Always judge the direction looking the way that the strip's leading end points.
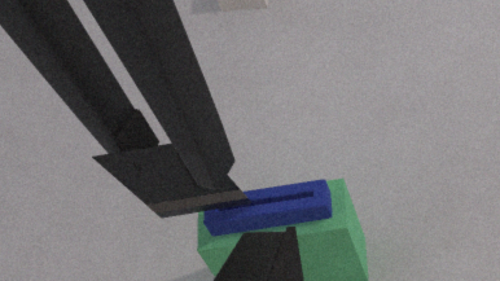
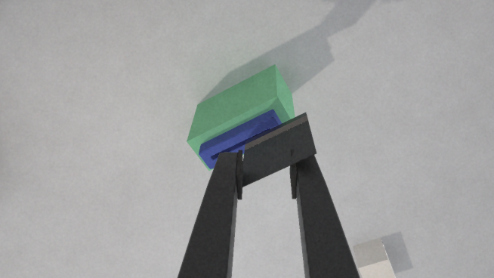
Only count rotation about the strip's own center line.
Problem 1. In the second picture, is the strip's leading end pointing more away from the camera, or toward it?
Away
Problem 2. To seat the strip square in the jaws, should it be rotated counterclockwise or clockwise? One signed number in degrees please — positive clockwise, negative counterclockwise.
26.3
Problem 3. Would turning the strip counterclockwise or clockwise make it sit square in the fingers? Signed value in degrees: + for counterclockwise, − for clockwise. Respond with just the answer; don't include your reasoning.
-26.3
